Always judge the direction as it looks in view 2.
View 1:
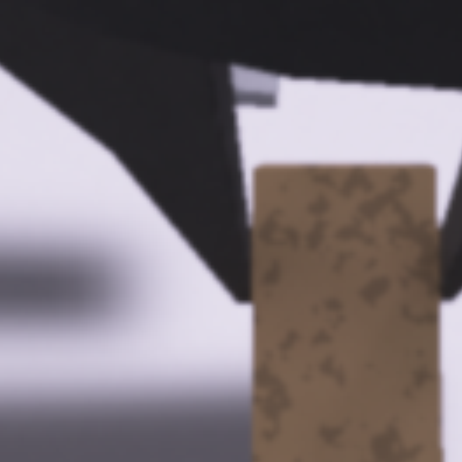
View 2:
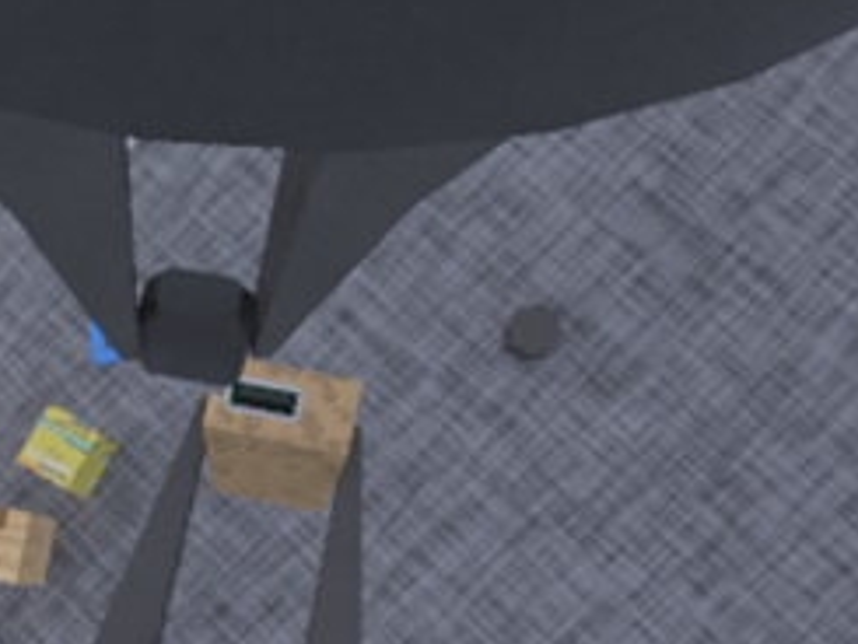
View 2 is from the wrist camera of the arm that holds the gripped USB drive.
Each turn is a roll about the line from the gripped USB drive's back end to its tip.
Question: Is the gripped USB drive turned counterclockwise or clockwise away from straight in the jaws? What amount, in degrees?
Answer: Clockwise, 12.2°

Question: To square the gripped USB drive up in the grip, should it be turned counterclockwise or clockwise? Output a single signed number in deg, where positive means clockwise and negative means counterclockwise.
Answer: -12.2
